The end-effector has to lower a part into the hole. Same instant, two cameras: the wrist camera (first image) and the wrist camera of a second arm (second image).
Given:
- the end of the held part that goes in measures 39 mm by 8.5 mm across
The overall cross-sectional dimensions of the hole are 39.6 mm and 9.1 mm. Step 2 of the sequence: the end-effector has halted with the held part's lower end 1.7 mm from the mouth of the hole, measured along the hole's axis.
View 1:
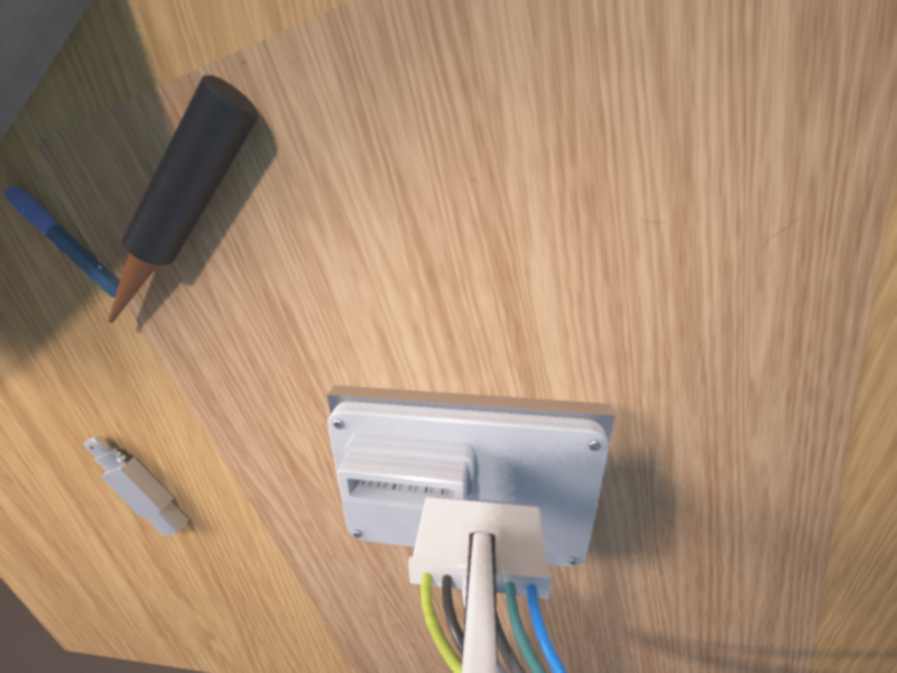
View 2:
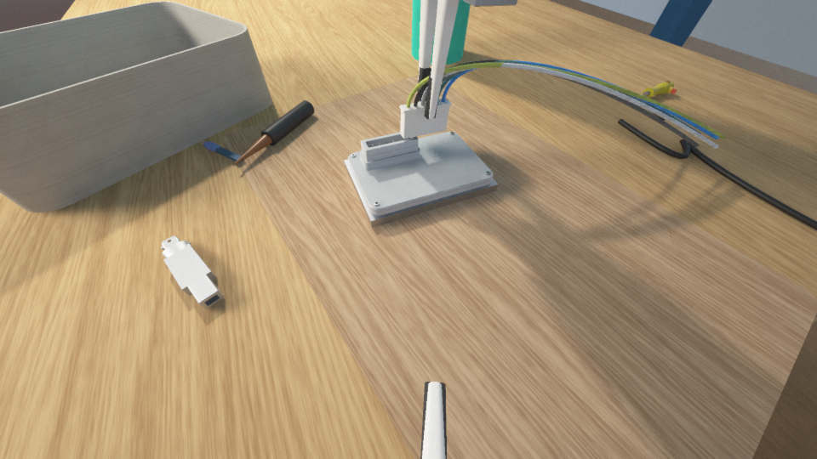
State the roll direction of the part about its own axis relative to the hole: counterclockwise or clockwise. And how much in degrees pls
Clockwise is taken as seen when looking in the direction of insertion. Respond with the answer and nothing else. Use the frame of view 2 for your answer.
0 degrees
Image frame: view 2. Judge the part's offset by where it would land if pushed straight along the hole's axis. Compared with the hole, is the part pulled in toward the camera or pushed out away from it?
Pushed out
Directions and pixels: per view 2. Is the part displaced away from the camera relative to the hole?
Yes
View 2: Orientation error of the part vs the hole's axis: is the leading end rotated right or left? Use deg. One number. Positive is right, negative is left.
-1
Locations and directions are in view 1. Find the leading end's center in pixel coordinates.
(481, 510)
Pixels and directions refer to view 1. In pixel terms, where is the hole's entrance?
(400, 493)
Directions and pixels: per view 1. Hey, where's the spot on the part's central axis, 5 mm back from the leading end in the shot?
(481, 522)
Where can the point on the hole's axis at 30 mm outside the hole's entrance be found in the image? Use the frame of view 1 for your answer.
(372, 575)
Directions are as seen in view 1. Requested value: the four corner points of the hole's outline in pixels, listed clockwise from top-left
(346, 478), (454, 489), (455, 508), (349, 496)
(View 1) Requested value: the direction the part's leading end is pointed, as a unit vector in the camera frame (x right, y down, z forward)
[0.12, -0.41, 0.90]
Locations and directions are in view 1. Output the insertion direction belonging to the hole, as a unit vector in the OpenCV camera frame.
[0.15, -0.41, 0.90]
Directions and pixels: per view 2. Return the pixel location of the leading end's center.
(423, 132)
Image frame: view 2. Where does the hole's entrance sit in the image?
(389, 139)
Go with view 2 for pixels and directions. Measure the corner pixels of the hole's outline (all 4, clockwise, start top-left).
(365, 141), (409, 132), (413, 137), (368, 147)
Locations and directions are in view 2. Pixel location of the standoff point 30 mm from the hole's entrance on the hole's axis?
(388, 104)
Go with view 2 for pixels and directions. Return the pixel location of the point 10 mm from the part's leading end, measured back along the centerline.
(424, 121)
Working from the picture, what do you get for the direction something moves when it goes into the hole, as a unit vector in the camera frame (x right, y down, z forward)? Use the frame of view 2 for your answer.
[-0.02, 0.64, 0.77]
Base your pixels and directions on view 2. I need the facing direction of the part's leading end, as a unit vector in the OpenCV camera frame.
[-0.05, 0.65, 0.76]
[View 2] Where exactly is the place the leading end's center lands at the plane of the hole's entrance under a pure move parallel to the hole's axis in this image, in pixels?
(423, 133)
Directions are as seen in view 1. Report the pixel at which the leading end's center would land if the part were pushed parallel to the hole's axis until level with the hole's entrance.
(482, 506)
